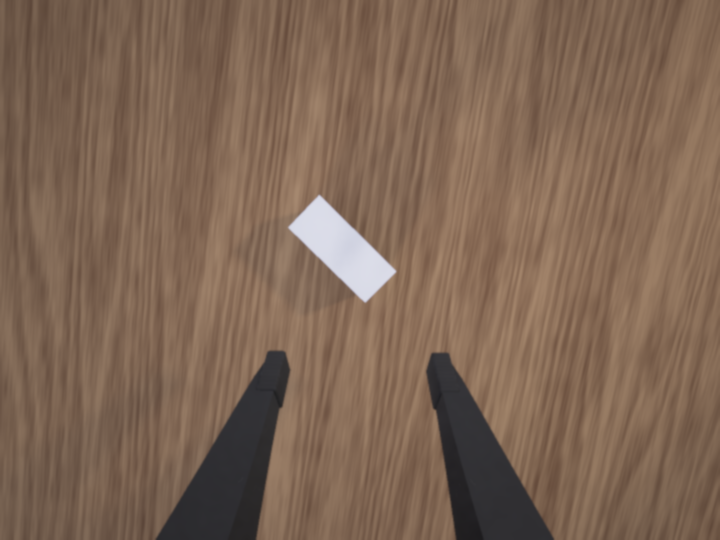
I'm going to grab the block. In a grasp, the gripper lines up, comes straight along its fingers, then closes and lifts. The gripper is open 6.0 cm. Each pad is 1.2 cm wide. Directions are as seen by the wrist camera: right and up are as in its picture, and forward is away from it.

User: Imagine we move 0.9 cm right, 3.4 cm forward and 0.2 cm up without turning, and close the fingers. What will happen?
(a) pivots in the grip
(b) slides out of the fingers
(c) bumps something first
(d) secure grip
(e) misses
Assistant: e

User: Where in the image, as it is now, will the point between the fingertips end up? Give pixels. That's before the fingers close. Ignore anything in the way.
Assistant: [375, 338]

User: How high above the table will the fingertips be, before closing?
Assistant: 2.9 cm

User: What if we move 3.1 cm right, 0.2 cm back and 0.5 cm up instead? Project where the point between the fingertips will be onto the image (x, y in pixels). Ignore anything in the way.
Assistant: [431, 350]

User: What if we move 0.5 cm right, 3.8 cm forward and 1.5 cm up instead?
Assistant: [368, 313]
